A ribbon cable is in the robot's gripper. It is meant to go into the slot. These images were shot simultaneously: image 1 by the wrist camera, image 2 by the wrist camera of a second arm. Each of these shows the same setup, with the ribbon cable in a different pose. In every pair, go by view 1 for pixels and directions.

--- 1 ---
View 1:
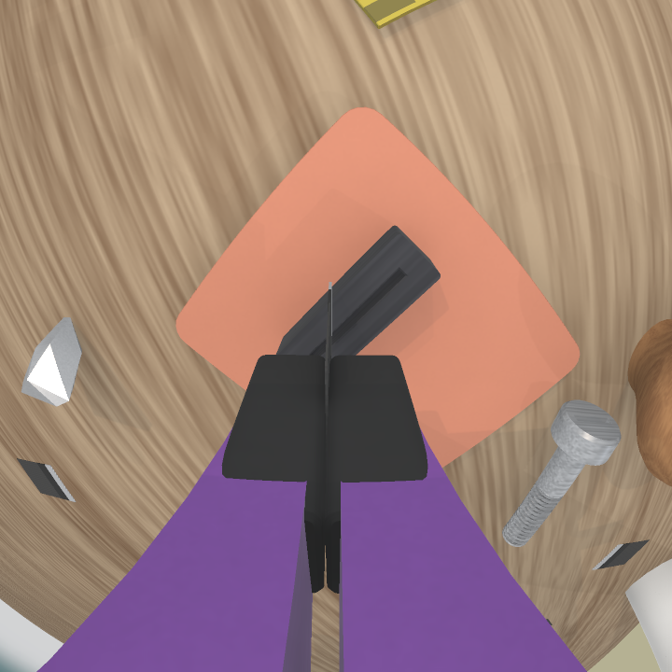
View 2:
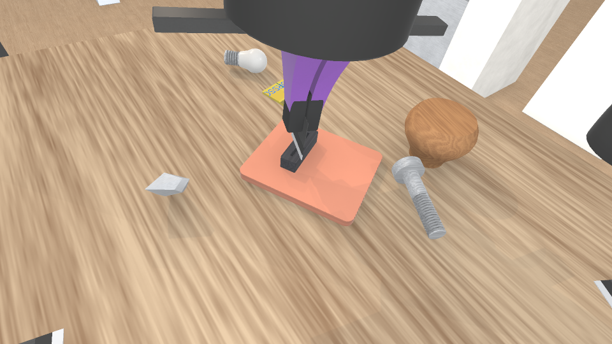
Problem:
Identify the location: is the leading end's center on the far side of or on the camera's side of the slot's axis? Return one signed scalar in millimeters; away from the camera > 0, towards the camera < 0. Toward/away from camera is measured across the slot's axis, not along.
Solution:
4
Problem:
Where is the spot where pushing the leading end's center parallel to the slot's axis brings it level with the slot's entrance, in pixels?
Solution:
(331, 339)

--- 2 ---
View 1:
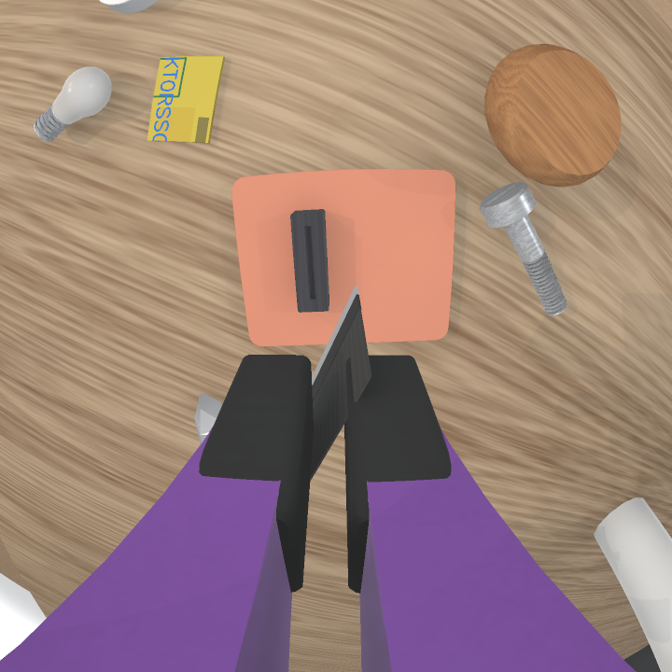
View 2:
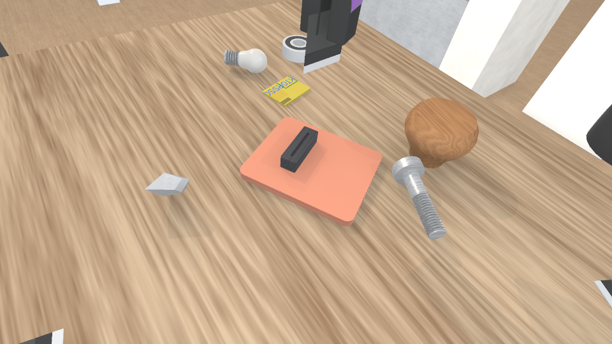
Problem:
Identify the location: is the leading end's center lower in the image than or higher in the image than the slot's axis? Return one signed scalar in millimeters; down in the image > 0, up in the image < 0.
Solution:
0
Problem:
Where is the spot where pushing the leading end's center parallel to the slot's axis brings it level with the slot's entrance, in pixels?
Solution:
(332, 263)

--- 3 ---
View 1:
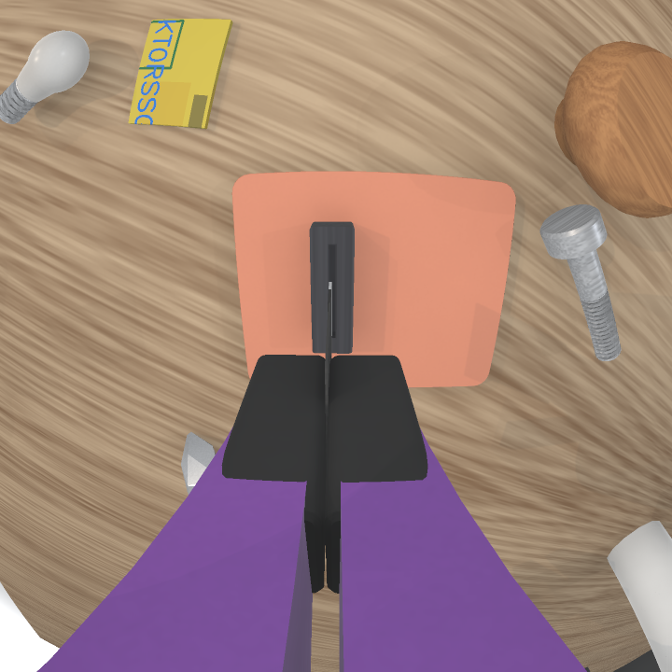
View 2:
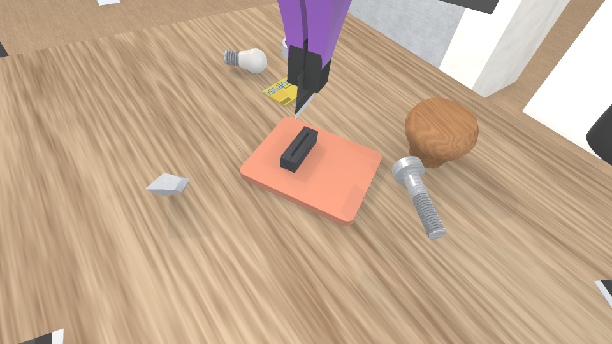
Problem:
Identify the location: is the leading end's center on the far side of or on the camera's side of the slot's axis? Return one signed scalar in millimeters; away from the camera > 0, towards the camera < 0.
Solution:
0
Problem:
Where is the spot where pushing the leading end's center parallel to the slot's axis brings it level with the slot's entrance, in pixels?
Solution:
(332, 293)

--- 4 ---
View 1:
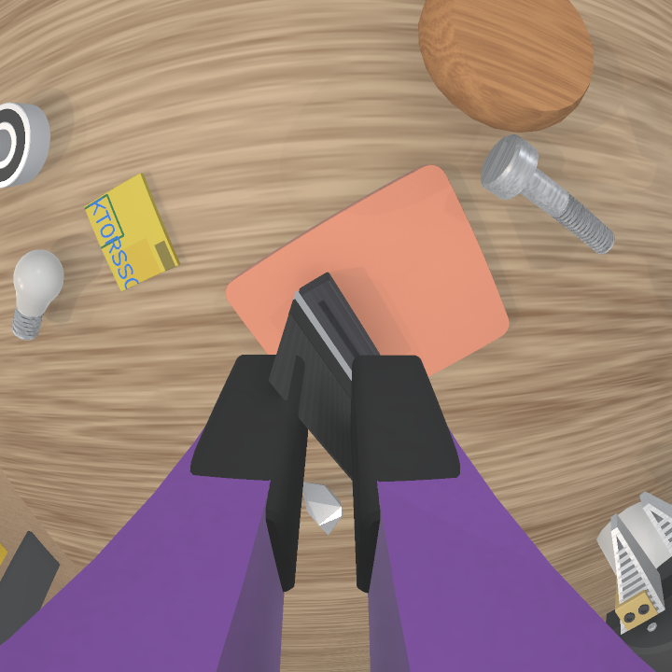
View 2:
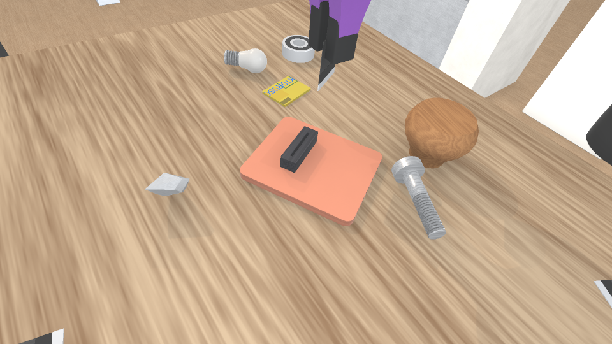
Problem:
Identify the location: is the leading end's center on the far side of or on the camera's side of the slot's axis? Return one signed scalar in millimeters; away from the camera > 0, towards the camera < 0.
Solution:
-17
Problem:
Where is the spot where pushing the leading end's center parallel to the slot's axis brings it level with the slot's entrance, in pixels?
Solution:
(327, 280)
